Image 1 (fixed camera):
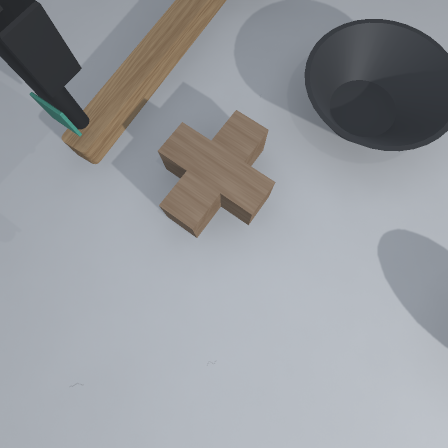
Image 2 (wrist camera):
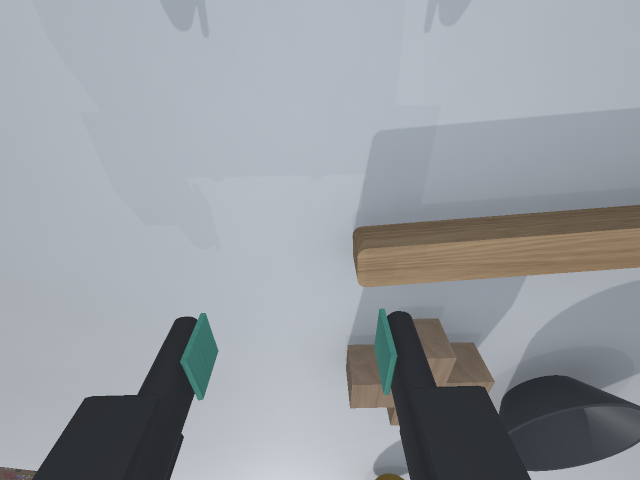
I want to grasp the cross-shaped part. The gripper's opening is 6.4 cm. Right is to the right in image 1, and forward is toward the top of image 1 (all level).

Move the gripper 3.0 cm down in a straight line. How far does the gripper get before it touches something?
About 2.6 cm
